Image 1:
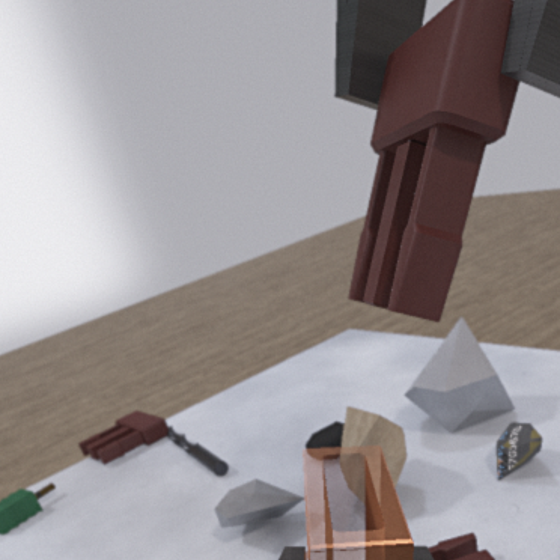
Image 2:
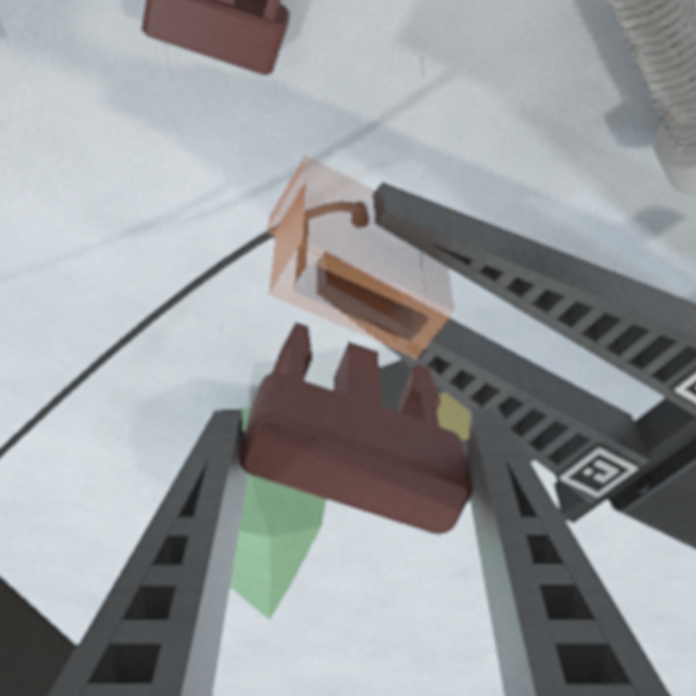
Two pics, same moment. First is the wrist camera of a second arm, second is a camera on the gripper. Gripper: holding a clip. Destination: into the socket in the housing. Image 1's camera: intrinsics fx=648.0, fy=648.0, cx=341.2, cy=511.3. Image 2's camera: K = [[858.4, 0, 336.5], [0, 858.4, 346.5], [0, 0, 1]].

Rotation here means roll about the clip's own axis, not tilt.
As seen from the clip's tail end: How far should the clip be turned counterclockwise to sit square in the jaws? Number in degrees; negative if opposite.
21

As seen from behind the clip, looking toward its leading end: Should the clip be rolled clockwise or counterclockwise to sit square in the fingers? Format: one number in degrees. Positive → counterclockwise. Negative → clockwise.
21

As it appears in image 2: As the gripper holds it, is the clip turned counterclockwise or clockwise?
clockwise

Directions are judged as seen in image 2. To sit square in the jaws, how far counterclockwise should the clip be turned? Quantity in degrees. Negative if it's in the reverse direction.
21
